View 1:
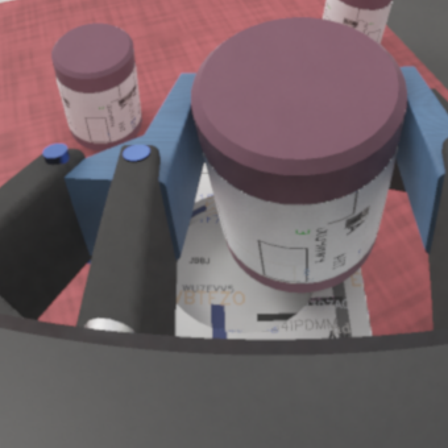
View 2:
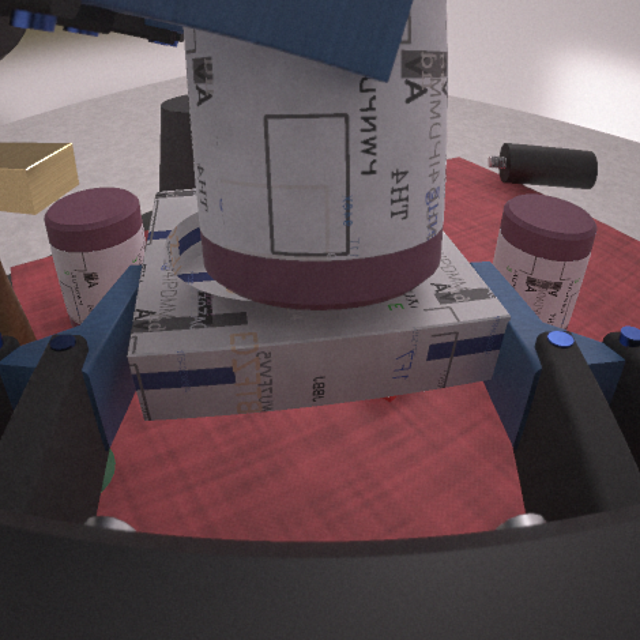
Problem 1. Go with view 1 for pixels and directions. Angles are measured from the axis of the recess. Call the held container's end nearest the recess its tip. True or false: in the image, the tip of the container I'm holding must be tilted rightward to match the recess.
False

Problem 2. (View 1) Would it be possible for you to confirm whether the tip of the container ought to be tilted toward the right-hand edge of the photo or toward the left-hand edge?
It ought to be tilted toward the left-hand edge.

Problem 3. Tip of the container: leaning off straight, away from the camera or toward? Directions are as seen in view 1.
Away

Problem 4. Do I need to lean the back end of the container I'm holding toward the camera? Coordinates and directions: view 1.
No.

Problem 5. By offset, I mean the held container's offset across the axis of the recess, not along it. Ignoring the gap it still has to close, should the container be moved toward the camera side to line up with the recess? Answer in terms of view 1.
Yes

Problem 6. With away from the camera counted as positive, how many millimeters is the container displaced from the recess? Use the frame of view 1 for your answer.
12.5 mm

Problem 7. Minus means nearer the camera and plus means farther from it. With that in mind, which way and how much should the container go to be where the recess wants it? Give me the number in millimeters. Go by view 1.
-12.5 mm

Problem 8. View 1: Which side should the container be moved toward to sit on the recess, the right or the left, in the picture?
left
